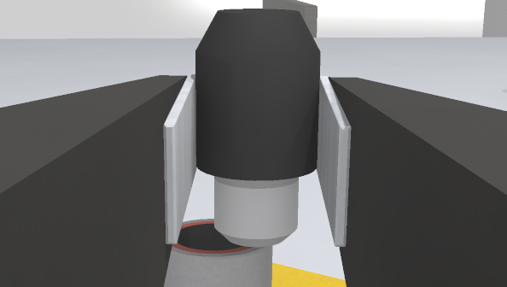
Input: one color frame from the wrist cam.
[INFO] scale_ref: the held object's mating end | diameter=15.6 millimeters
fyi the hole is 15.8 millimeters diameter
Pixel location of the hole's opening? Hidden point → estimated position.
(214, 236)

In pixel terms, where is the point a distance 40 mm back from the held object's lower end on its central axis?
(258, 21)

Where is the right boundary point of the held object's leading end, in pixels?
(284, 237)

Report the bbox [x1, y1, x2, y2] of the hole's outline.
[173, 223, 254, 250]

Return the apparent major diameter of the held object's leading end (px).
58 px

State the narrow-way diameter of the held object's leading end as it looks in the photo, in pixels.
19 px

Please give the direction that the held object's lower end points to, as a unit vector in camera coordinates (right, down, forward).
[-0.01, 0.97, 0.24]

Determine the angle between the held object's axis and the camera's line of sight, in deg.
70°

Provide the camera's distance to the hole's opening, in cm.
15.7 cm

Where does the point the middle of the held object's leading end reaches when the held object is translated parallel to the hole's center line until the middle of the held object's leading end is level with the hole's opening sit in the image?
(255, 246)

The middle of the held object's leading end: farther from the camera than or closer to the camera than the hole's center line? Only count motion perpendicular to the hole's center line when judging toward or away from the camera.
Closer

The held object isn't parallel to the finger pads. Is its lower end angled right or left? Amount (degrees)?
0°

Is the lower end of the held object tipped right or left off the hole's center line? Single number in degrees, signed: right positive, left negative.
0

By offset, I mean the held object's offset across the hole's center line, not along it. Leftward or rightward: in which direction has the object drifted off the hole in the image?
Rightward

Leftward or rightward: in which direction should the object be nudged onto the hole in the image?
Leftward
